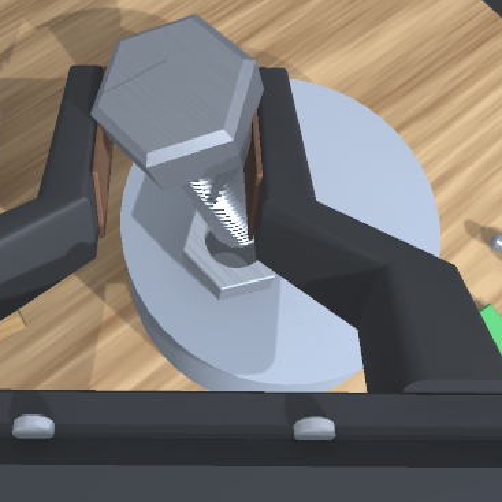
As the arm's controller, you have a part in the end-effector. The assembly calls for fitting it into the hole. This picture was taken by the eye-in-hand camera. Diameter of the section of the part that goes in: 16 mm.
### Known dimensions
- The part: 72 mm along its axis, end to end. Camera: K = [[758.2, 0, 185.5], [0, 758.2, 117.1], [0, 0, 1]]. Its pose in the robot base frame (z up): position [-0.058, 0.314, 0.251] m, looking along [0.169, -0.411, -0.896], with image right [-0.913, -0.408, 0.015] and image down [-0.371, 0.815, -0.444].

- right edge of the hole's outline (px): (266, 245)
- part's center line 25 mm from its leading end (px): (221, 182)
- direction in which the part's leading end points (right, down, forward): [0.22, 0.42, 0.88]
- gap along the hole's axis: 13.8 mm
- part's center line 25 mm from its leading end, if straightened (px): (248, 179)
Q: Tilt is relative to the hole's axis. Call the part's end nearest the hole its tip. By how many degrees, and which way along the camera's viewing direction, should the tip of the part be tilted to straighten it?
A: 4.5° toward the camera
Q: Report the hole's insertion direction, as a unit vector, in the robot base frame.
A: [0.00, 0.00, -1.00]
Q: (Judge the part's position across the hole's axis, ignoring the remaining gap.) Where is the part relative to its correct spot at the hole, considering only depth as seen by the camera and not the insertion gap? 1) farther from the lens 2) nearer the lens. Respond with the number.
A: 1
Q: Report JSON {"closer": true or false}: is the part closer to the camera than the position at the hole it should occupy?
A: {"closer": false}
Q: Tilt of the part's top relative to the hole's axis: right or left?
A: left
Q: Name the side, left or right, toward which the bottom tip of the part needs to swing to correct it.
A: left
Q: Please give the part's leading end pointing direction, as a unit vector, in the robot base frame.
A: [-0.21, -0.11, -0.97]
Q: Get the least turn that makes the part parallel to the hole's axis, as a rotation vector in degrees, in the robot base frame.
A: [7, -12, 0]
